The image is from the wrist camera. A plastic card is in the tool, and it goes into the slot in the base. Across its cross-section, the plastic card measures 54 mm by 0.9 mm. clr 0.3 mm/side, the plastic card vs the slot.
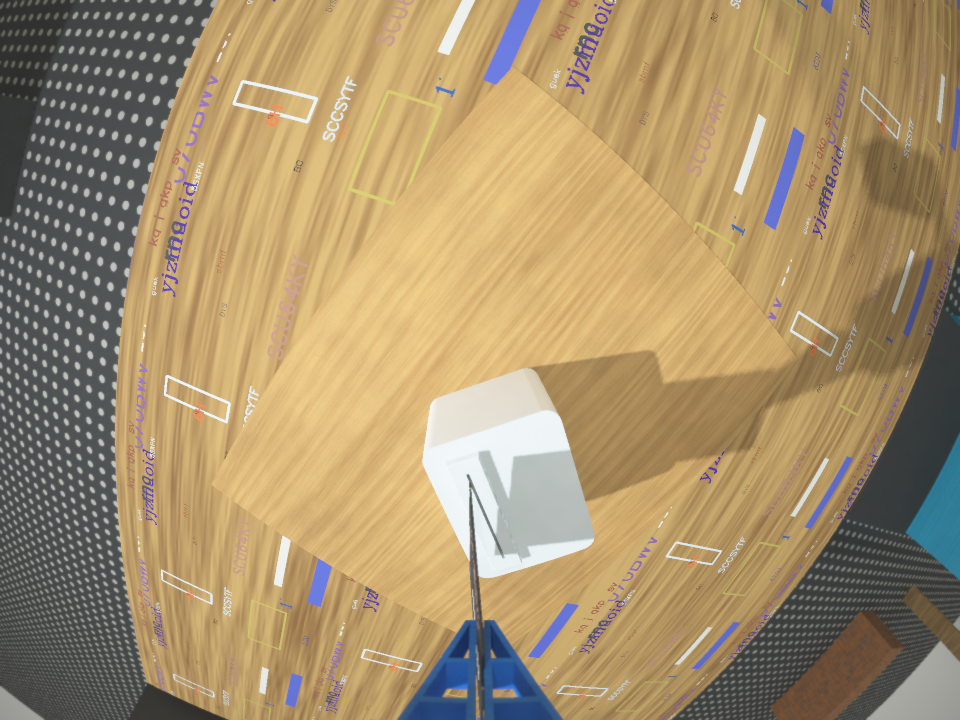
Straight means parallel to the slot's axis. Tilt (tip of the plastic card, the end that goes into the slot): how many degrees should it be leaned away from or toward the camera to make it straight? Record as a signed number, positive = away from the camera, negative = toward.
2°
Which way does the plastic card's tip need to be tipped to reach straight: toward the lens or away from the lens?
Away from the lens, by 2°.
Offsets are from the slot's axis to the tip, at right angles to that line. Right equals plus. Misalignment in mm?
-8.1 mm
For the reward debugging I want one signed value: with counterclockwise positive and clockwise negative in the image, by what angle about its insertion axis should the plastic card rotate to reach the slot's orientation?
19°
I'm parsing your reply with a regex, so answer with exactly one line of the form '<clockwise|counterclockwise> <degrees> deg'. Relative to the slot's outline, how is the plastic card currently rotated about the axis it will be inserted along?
clockwise 19 deg
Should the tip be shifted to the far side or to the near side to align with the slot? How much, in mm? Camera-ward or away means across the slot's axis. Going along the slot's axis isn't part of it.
far side, 2.8 mm
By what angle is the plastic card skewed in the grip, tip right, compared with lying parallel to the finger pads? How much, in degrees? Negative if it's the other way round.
-3
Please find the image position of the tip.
[470, 530]
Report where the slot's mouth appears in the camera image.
[486, 519]
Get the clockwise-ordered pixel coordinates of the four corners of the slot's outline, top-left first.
[466, 476], [469, 475], [505, 557], [502, 557]
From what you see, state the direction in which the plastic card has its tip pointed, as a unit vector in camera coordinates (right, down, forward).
[-0.06, -0.32, 0.95]
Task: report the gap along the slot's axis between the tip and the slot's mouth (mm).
11.6 mm
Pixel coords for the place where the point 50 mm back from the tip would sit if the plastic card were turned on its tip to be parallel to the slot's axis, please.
[474, 611]
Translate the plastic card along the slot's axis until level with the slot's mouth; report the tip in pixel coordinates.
[469, 515]
